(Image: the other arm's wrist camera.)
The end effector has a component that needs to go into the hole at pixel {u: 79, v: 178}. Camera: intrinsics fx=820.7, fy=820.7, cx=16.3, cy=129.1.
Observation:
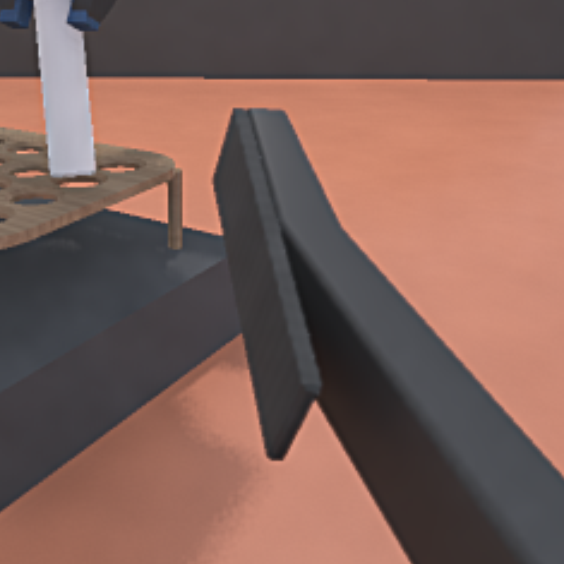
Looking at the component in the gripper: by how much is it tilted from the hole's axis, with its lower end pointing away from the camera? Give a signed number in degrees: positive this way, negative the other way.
-17
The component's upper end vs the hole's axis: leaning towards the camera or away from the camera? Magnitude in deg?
Away, 17 degrees
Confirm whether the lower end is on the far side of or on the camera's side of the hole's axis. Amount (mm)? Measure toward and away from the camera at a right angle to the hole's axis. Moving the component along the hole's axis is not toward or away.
Can't tell exactly from this view: probably between 17.0 mm to the camera's side and 5.0 mm to the camera's side. I'd look again from closer, or from another side.
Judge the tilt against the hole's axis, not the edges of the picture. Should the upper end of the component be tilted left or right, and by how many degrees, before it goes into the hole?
Right, 4 degrees
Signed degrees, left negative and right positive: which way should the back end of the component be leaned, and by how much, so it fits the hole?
+4°
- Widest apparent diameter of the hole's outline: 47 px
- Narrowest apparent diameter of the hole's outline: 13 px
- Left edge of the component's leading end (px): (53, 178)
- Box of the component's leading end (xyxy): [53, 174, 94, 178]
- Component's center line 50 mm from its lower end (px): (57, 13)
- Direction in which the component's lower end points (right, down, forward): [0.09, 0.99, -0.07]
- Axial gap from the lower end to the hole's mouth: 3.8 mm
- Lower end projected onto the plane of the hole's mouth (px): (74, 188)
